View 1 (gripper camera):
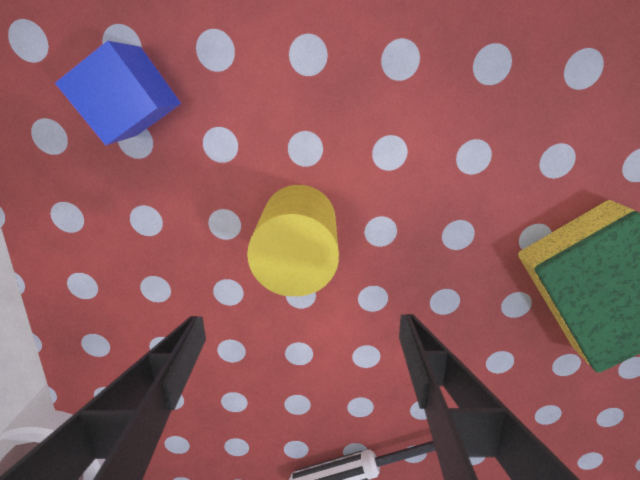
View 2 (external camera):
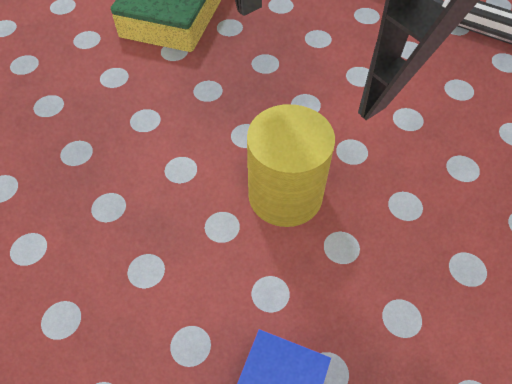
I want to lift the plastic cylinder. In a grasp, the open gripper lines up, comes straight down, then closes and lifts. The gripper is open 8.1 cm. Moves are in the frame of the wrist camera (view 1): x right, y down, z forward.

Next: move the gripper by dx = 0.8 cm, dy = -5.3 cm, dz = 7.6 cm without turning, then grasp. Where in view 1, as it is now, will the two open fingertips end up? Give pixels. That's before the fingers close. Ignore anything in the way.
(255, 213) and (386, 211)

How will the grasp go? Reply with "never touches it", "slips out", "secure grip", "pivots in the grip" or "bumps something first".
secure grip

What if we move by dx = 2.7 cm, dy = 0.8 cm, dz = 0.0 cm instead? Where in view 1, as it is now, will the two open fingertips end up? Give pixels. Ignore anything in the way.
(270, 346) and (465, 344)

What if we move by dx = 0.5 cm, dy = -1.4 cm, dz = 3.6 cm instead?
(235, 284) and (394, 282)
